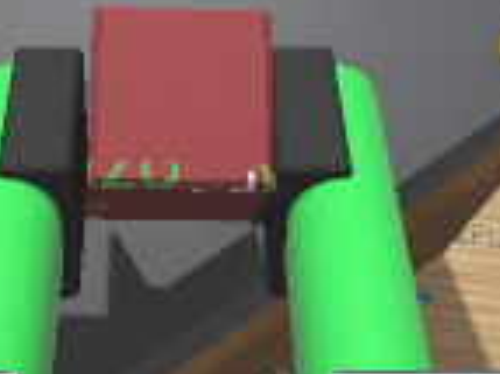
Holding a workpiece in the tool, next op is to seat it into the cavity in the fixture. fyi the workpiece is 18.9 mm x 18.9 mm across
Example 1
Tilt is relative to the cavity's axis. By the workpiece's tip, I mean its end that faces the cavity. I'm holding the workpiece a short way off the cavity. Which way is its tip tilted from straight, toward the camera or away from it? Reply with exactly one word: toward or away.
away
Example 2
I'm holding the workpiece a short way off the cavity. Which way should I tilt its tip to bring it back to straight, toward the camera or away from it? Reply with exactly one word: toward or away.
toward
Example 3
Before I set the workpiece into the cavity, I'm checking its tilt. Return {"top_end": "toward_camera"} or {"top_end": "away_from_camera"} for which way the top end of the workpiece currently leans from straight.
{"top_end": "toward_camera"}
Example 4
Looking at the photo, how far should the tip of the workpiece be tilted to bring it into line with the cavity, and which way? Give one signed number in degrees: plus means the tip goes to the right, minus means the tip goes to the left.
4°
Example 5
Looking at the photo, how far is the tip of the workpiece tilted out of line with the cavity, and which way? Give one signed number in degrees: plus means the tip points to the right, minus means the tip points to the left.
-4°
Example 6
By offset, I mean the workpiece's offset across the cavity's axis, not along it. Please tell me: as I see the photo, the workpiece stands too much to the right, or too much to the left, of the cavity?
Too much to the left
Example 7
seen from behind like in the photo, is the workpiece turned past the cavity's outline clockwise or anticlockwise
clockwise
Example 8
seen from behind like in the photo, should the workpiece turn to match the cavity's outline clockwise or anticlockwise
anticlockwise
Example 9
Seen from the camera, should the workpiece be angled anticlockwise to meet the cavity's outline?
Yes
